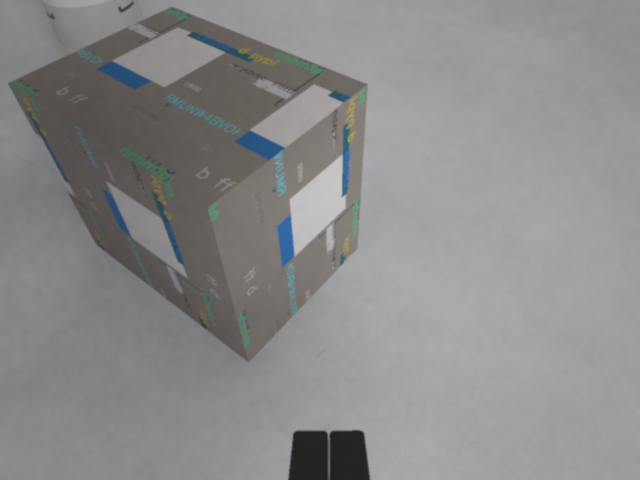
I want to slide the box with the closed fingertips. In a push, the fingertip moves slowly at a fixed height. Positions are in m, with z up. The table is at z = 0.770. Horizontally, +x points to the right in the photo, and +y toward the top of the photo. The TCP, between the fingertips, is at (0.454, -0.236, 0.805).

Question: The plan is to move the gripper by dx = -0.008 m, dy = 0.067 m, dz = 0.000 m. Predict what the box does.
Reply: It slides, and turns counterclockwise by about 10° (seen from above).

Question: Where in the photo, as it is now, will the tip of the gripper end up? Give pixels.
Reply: (298, 206)
